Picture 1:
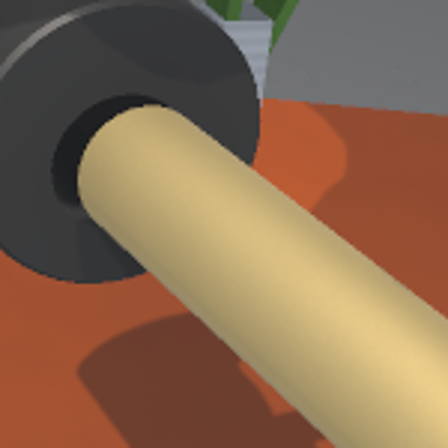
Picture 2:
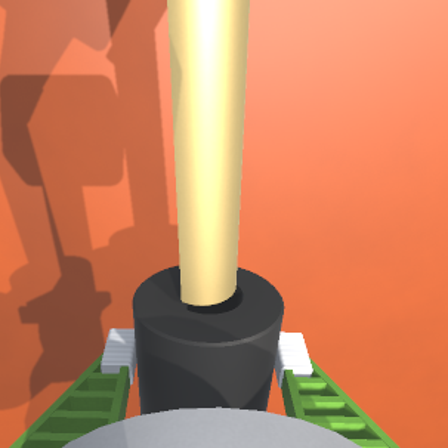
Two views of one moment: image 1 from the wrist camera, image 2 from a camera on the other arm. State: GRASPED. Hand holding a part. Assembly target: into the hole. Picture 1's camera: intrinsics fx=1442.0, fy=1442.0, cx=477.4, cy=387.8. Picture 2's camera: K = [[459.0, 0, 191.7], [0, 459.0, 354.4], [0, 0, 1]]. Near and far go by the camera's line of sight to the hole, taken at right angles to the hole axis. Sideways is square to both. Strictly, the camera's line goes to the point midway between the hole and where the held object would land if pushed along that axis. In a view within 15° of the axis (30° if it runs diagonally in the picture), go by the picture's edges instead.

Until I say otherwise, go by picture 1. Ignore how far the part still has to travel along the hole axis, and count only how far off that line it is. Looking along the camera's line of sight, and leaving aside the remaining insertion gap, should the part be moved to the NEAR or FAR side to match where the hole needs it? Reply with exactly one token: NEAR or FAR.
NEAR
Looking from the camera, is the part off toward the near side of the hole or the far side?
Far side
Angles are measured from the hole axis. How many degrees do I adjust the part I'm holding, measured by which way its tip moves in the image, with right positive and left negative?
4°
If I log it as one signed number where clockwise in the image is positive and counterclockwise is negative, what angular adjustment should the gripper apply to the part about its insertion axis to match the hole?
-3°
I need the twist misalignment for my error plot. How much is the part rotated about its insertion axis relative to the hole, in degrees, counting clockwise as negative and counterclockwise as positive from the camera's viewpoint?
-3°
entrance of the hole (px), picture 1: (122, 163)
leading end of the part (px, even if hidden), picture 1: (141, 169)
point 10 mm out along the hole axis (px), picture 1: (151, 193)
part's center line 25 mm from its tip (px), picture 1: (225, 241)
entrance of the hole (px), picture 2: (208, 294)
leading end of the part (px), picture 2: (202, 286)
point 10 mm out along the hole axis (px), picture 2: (209, 265)
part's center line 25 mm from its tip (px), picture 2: (201, 208)
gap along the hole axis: 2.6 mm
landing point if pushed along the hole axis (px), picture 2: (202, 294)
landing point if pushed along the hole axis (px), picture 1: (133, 162)
